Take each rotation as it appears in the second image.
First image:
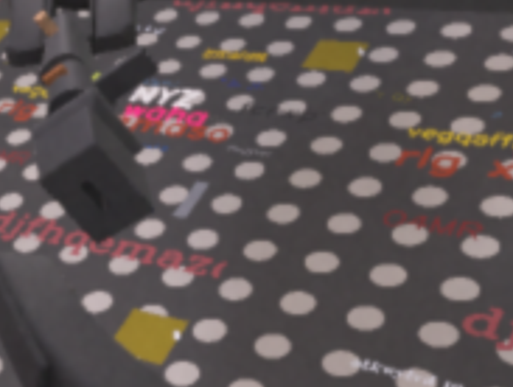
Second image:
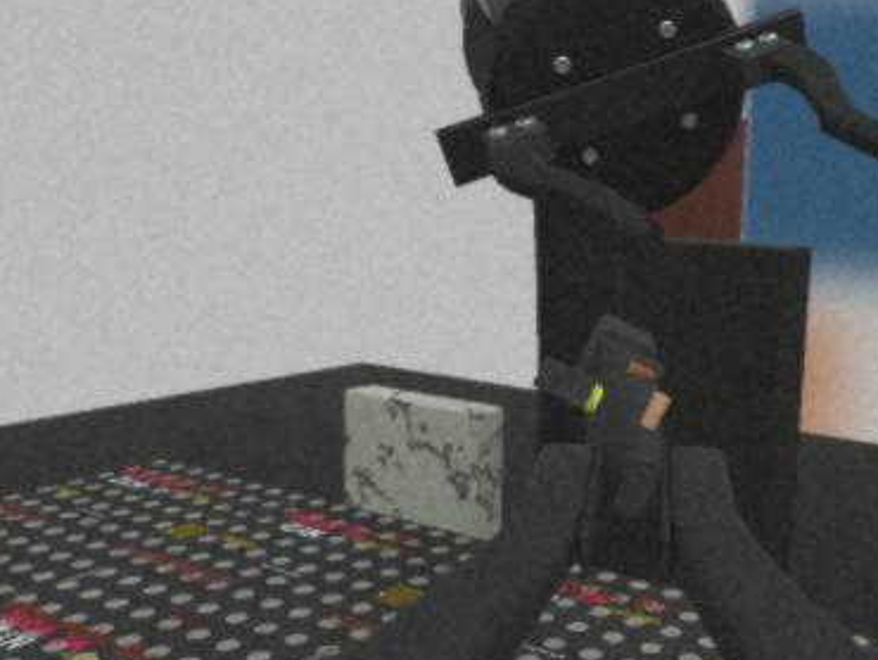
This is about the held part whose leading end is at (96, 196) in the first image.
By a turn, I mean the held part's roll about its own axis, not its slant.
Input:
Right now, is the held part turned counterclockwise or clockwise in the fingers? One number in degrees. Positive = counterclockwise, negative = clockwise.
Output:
-26
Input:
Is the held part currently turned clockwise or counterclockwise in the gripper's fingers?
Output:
Clockwise
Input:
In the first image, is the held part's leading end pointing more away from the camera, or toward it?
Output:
Toward
